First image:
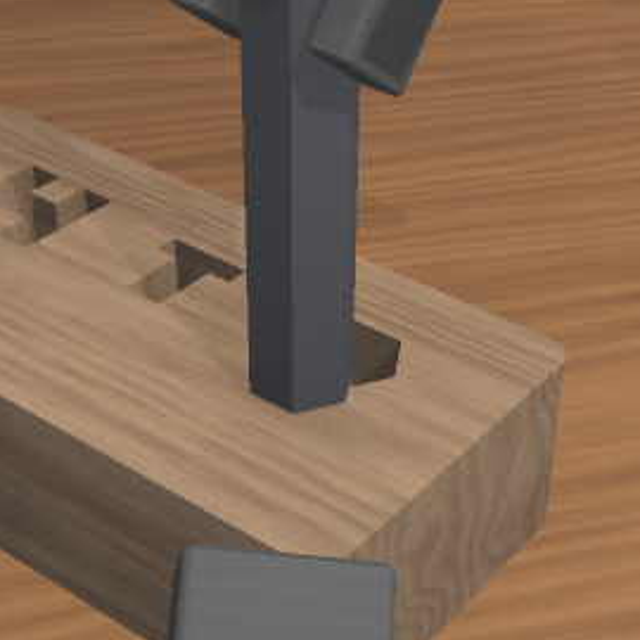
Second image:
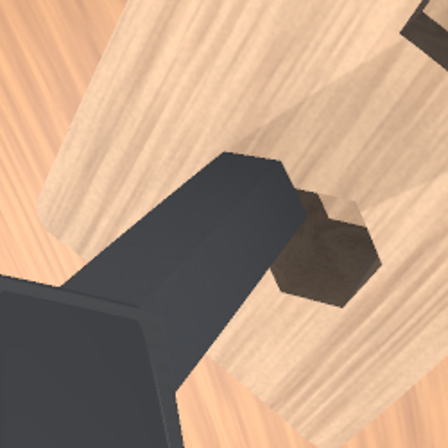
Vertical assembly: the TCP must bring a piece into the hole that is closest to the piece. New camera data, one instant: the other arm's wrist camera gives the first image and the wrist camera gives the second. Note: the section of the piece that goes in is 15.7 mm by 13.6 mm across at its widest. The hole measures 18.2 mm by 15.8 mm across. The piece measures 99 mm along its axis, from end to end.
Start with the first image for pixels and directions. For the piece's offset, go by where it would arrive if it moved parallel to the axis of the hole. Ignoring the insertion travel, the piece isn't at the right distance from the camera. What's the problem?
It's too close to the camera.
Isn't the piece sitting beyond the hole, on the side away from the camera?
No
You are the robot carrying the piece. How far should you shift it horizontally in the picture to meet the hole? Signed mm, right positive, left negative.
+6.3 mm
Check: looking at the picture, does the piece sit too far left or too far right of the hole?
Too far left
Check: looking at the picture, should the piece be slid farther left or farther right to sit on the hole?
Farther right
